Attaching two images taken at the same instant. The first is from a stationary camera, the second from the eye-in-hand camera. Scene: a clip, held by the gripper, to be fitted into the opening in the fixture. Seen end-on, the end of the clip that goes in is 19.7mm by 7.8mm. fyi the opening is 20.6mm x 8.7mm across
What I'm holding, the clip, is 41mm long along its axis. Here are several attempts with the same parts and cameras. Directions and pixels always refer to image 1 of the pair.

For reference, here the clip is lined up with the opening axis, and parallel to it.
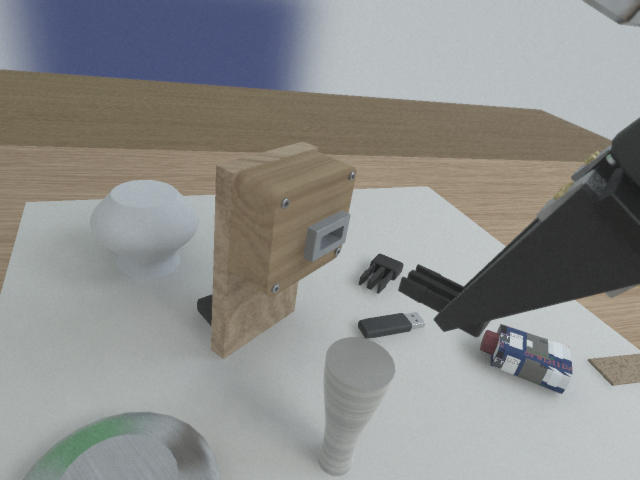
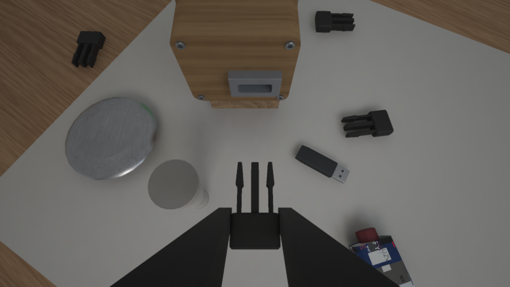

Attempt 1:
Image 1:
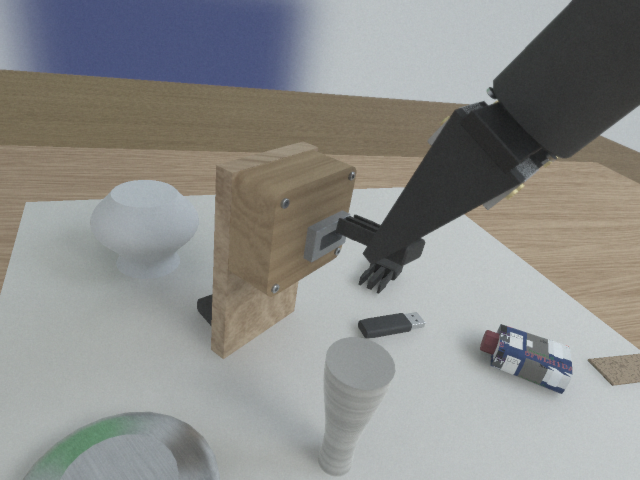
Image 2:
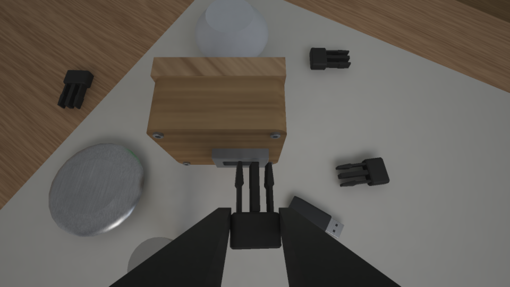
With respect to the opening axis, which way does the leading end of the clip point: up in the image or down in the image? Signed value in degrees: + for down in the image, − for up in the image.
2
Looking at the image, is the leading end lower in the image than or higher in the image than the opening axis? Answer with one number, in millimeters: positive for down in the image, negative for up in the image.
-10

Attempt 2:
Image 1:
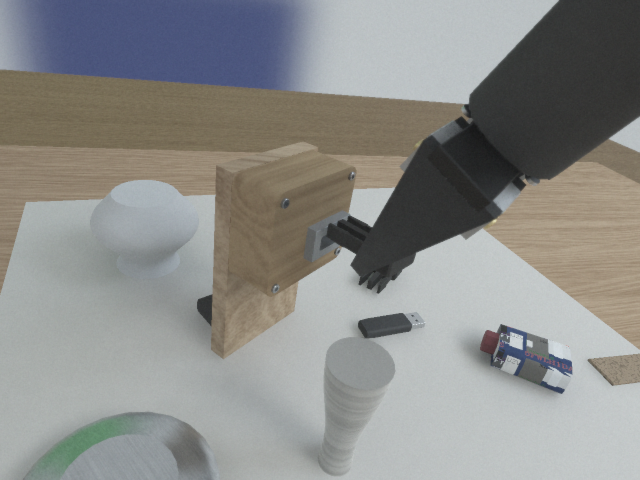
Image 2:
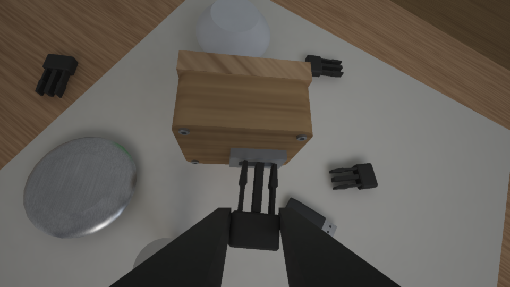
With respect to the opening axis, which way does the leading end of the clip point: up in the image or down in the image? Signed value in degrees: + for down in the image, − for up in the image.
-3
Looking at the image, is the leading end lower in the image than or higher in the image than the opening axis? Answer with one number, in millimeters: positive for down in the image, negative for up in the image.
-7
